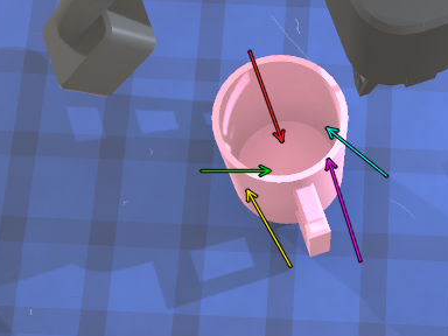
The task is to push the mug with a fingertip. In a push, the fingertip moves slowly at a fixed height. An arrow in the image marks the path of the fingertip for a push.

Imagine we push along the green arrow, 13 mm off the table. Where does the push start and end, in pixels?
From [201, 170] to [269, 170]

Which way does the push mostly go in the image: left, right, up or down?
right

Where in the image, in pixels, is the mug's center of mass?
[288, 159]

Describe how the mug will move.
It slides along with almost no turn.
